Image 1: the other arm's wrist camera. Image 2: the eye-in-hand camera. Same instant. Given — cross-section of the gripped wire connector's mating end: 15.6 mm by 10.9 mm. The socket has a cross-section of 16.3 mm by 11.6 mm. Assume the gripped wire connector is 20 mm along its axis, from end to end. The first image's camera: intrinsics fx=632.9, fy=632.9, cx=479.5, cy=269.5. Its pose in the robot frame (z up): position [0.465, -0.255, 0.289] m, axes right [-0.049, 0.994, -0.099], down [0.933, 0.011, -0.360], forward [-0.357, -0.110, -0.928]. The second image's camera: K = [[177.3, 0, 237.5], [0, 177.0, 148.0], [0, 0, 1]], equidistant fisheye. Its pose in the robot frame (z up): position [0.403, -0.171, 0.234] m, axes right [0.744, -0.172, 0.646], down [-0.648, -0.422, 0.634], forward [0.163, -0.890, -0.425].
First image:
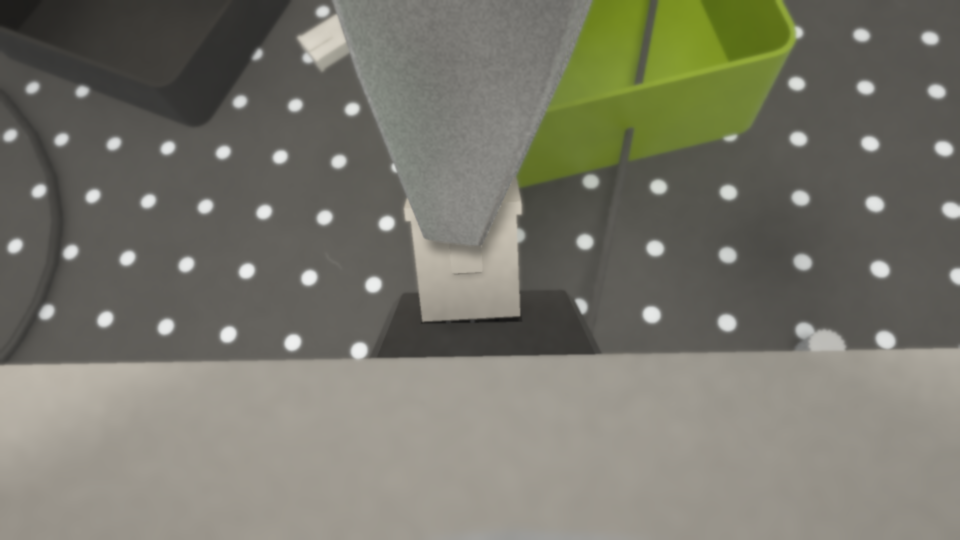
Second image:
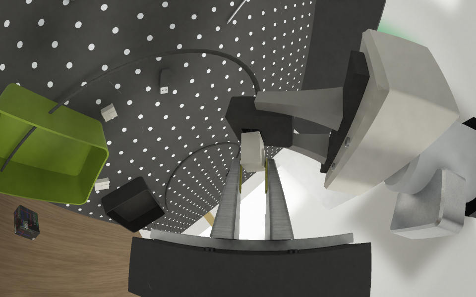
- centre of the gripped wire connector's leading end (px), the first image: (471, 303)
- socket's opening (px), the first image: (472, 311)
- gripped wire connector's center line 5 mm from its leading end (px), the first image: (469, 276)
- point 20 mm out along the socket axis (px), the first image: (469, 192)
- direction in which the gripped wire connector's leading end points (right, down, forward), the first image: [0.06, 0.89, 0.44]
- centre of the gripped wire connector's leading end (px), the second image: (252, 137)
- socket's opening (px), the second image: (253, 135)
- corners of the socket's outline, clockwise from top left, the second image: (241, 128), (259, 129), (264, 142), (247, 141)
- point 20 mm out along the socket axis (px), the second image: (246, 165)
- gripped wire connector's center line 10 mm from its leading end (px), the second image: (253, 152)
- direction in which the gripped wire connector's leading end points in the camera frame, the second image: [0.02, -0.91, 0.41]
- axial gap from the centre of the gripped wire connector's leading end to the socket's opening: 1.5 mm
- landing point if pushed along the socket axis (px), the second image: (253, 135)
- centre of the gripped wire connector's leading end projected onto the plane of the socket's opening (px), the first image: (471, 311)
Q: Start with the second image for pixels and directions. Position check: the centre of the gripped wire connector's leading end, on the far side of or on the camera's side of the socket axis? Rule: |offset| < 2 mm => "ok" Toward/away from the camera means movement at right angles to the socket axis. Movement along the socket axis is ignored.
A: ok
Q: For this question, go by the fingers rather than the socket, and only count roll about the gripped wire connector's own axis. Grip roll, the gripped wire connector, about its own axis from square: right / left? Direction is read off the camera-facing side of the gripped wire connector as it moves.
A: left
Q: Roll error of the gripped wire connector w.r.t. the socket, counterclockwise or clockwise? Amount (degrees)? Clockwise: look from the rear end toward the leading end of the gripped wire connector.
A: 0 degrees
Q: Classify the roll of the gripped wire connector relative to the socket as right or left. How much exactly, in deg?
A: 0 degrees
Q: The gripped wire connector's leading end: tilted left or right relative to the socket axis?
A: left
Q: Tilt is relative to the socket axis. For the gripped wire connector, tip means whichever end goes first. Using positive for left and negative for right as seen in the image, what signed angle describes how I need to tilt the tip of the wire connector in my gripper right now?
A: -12°
